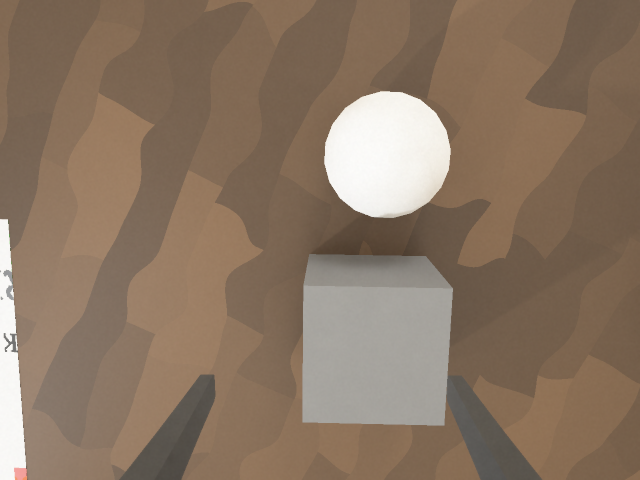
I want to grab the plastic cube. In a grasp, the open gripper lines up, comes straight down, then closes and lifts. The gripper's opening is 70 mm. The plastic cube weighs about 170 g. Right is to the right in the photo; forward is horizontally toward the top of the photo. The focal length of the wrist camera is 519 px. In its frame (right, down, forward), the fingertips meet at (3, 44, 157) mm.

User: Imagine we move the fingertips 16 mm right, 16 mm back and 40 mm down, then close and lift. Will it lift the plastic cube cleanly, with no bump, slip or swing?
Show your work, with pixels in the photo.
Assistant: Open fingertips: (282, 377) and (464, 377)
Their height above the table: 65 mm
Way in: clear.
Between the pads: nothing. They close 8 mm short of it.
Answer: No.

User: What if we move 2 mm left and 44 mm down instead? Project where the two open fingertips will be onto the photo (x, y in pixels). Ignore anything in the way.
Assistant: (235, 332) and (417, 333)

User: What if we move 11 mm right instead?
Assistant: (250, 385) and (482, 386)
